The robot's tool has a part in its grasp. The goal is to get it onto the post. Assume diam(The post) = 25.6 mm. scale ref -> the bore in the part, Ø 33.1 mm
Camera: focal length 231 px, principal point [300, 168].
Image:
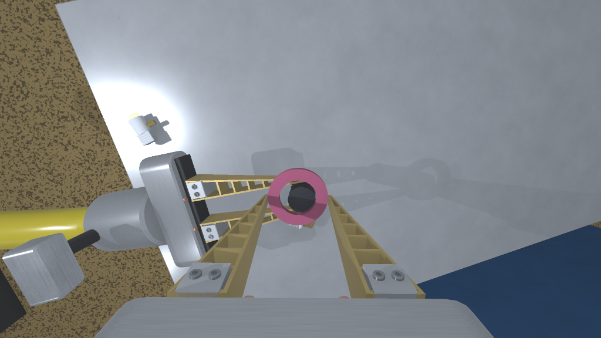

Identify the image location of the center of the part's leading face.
[298, 196]
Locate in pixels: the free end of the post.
[301, 200]
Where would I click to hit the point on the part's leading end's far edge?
[293, 222]
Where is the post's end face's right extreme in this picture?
[315, 202]
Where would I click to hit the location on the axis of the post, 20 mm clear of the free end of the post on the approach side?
[300, 209]
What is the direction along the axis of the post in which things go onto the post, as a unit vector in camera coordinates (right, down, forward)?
[0.06, -0.25, 0.97]
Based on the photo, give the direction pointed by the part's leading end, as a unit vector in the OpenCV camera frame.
[-0.01, -0.27, 0.96]
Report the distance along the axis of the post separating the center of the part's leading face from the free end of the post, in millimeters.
1.9
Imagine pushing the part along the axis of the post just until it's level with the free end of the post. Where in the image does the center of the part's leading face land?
[298, 195]
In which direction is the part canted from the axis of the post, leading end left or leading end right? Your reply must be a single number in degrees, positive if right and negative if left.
-4
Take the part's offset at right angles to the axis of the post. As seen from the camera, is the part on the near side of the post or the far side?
near
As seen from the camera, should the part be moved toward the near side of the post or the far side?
far
